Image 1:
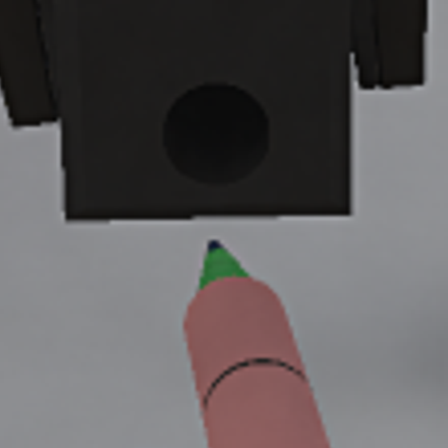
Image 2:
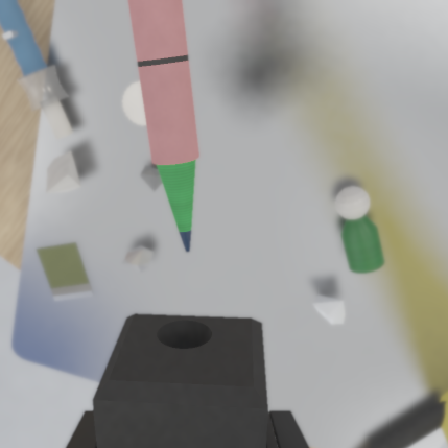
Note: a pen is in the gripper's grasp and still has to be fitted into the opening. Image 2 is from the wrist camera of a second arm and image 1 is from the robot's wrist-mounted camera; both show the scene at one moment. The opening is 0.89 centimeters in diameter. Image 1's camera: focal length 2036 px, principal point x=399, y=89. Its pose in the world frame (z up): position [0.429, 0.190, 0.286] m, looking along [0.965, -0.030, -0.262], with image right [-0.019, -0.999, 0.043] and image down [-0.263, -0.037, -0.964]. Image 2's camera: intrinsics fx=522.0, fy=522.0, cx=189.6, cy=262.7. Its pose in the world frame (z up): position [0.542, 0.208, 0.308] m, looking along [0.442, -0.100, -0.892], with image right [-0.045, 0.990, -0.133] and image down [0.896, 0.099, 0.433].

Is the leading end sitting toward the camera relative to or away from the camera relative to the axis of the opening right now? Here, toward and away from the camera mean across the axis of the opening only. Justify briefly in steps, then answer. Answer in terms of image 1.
Image 1: leading end at x=213, y=243, opening at x=216, y=134
Image 2: leading end at x=187, y=251, opening at x=184, y=333
Let g be the gap along the axis, d the offset away from image 1's camera, and s the offset to the right in image 1
s ≈ -0.1 mm
In image 1 it looks 8.3 mm out along the axis: 0.33 g + 0.94 d = 8.3
In image 2 it looks 13.0 mm out along the axis: 0.86 g + 0.51 d + 0.08 s = 13.0
Solving: g = 12.5 mm, d = 4.4 mm
So: Away

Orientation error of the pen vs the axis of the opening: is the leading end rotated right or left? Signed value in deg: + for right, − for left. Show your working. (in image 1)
Leading end at x=213, y=243
30 mm back along its center line: x=262, y=422
If it were straight, that would be at x=209, y=425
The difference has a component of 52.7 px right
At about 15.95 px/mm, that's 52.7 / 15.95 = 3.3 mm
Its back end leans asin(3.3 / 30) = 6° that way, so its leading end points left
So: -6
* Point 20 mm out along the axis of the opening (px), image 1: x=214, y=225
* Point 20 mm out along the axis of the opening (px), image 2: x=182, y=215
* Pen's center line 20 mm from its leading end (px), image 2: x=171, y=123
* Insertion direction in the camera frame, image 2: [0.01, 0.92, 0.39]
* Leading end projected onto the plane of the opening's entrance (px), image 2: x=188, y=320
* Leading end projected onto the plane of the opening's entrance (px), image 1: x=214, y=185

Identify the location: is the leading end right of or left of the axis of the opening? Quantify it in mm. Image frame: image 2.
0.7 mm right

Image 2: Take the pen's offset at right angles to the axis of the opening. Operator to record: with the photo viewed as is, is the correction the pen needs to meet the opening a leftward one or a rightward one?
Leftward

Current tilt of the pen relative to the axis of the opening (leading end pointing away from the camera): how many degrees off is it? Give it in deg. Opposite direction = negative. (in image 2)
-1
